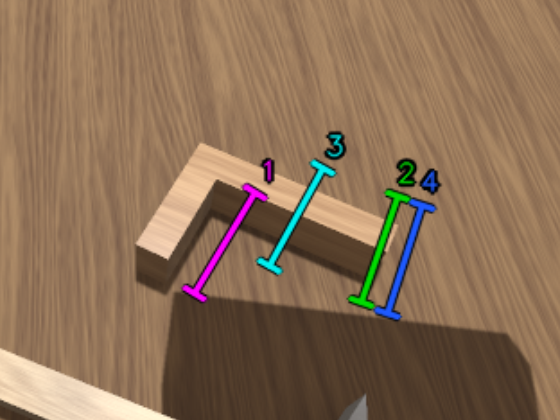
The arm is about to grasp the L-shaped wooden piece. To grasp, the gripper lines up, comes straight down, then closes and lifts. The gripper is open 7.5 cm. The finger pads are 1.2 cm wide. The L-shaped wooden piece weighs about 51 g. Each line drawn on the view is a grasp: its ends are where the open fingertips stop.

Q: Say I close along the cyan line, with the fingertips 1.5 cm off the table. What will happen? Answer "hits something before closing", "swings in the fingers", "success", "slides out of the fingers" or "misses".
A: success
